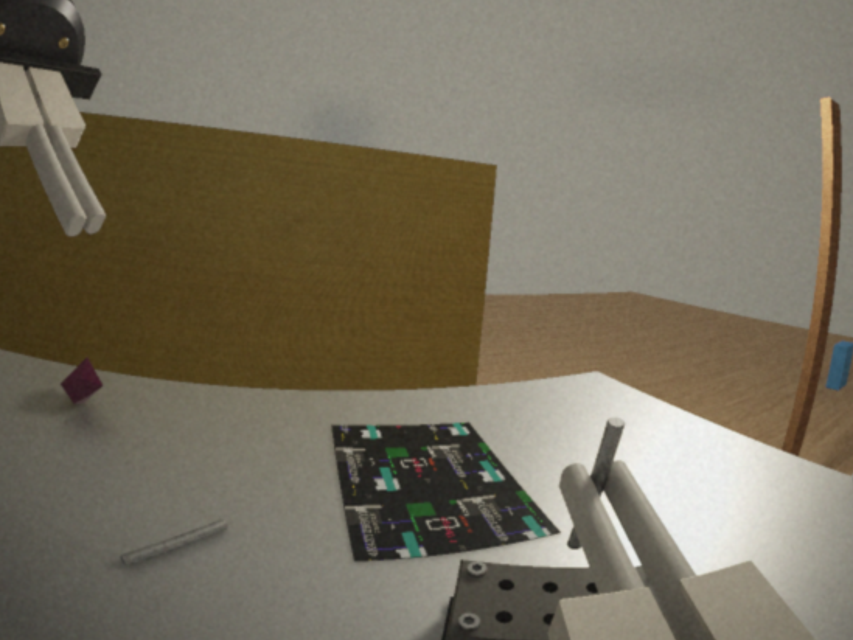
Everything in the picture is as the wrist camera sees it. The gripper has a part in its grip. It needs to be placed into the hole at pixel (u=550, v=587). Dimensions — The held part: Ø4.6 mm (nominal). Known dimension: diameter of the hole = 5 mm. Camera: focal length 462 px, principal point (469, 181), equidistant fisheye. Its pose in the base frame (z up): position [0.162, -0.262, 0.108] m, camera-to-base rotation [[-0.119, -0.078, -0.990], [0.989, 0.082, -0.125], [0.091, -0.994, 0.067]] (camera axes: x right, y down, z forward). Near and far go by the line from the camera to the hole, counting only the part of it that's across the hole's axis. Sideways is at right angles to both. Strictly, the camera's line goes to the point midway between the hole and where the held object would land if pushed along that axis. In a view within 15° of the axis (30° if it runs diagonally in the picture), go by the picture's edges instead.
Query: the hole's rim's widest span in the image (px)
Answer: 16
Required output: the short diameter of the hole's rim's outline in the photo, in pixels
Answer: 11
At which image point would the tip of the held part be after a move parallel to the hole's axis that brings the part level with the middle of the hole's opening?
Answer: (563, 580)
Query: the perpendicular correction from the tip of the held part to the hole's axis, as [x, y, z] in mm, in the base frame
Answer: [3.3, -4.0, -0.3]
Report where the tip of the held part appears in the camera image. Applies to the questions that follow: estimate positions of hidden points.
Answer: (574, 545)
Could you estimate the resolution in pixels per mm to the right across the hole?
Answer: 3.3
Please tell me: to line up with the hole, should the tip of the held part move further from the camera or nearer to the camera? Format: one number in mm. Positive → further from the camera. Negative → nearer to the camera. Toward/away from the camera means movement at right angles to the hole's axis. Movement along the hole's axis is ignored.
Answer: -4.2
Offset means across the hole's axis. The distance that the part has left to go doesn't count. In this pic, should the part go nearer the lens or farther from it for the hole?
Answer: Nearer
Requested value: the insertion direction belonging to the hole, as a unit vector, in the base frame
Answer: [-0.09, 0.00, -1.00]
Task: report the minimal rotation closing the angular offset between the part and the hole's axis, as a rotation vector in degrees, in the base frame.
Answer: [1, -7, 0]
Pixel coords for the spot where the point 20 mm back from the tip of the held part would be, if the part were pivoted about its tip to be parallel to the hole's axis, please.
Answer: (587, 496)
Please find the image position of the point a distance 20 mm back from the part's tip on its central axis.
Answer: (589, 502)
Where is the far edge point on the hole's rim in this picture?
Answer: (552, 582)
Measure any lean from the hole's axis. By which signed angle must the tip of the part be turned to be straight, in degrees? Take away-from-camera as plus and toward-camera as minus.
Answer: -6.9°
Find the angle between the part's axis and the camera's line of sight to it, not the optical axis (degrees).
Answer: 39.1
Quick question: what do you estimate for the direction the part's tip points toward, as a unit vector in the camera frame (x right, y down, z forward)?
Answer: [-0.09, 0.98, 0.15]
